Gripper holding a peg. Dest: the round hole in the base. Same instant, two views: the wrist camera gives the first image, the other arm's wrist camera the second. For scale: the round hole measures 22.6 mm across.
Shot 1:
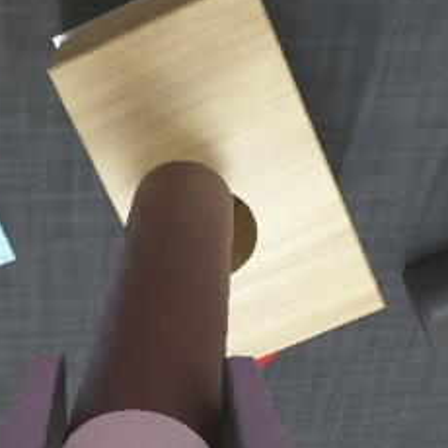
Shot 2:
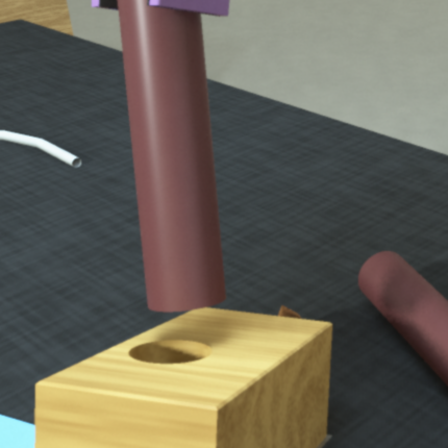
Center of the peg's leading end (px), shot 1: (183, 208)
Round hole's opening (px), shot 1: (209, 234)
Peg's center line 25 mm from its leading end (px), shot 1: (175, 256)
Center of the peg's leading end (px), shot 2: (187, 302)
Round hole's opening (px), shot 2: (170, 351)
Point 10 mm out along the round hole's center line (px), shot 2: (172, 317)
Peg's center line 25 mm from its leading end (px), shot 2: (179, 218)
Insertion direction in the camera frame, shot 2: [-0.07, 0.99, 0.11]
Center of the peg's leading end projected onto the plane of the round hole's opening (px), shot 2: (186, 339)
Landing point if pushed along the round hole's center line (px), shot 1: (181, 192)
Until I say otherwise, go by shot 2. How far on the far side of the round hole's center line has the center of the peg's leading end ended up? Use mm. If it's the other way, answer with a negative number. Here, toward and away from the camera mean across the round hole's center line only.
11.3
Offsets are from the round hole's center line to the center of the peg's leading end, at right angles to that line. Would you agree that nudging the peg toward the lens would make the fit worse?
No
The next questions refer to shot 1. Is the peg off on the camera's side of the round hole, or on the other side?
the camera's side
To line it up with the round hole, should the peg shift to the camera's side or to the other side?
the other side
